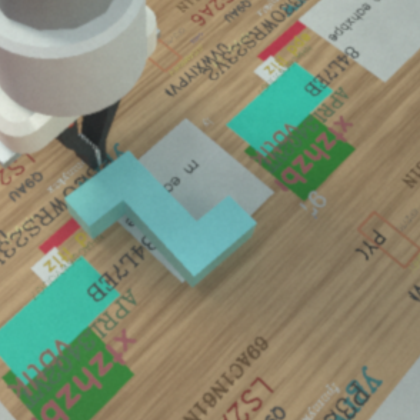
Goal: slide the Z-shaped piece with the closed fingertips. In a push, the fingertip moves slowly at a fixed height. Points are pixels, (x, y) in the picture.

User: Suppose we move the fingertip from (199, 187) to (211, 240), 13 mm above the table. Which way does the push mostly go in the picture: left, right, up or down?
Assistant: down

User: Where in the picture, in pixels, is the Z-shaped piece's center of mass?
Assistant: (159, 217)

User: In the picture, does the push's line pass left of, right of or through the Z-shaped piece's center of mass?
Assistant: Right of it

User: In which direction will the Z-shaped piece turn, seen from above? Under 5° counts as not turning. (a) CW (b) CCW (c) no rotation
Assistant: a
